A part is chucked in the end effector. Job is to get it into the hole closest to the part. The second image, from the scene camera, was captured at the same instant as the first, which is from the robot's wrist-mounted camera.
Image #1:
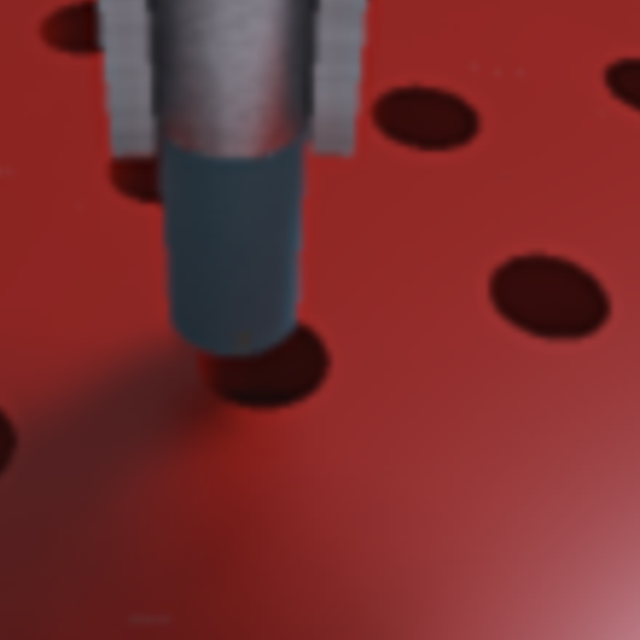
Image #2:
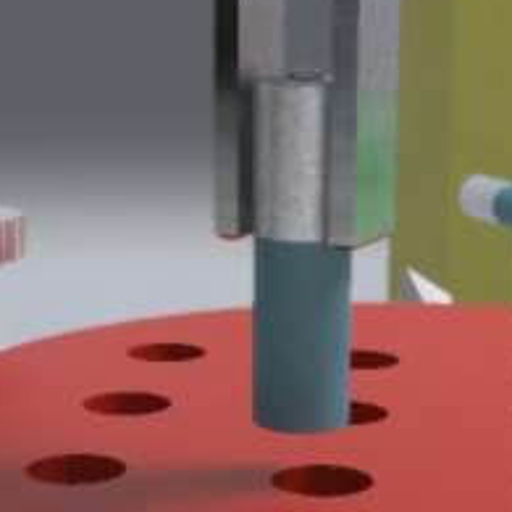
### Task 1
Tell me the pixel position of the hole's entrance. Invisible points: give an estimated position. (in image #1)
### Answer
x=263, y=359

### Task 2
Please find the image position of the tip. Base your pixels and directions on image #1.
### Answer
x=232, y=310

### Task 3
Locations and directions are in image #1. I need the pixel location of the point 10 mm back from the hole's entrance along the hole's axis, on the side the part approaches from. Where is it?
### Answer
x=265, y=300

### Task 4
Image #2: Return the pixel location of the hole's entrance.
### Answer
x=322, y=480

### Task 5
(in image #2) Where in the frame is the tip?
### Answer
x=300, y=422

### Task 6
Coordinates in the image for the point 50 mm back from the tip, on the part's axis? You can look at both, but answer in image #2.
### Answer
x=304, y=78

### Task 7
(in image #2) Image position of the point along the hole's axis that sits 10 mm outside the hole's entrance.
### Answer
x=323, y=415

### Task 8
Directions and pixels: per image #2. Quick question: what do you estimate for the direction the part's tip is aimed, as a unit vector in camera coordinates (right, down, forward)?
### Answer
[-0.01, 0.96, 0.26]

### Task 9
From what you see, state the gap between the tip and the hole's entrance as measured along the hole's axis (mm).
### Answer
8.6 mm

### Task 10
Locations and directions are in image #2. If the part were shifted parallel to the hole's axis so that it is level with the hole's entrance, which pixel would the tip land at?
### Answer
x=299, y=477

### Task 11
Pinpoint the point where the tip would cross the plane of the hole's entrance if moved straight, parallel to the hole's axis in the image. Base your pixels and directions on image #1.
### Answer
x=232, y=361
